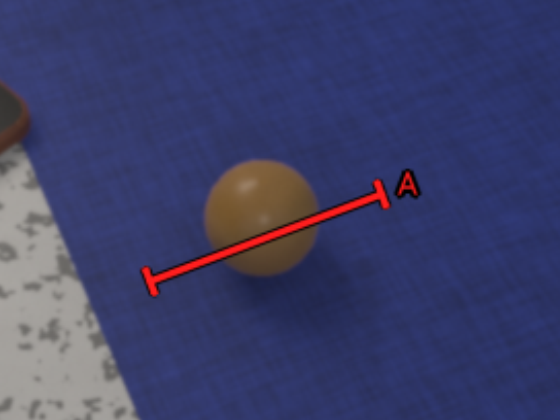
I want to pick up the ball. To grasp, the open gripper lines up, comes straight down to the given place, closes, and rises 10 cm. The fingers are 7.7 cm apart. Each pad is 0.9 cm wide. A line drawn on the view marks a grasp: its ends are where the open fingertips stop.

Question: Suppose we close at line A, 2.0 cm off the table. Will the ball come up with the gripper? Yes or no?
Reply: Yes
